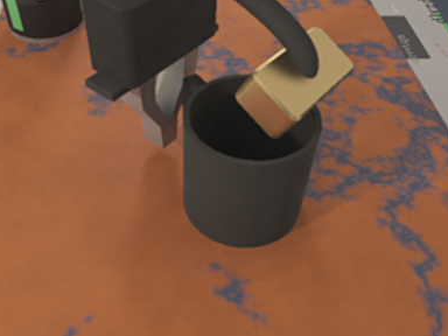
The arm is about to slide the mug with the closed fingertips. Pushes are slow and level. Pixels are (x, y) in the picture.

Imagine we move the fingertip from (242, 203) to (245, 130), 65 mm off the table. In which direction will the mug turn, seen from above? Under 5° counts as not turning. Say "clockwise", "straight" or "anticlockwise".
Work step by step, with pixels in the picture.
In the picture, it goes mostly up.
The center of mass is at (240, 163). Projected to the push's height, it's at (244, 127).
The push's line passes through the center of mass.
Pushing up, through the center of mass, slides it with almost no turn.
Answer: straight
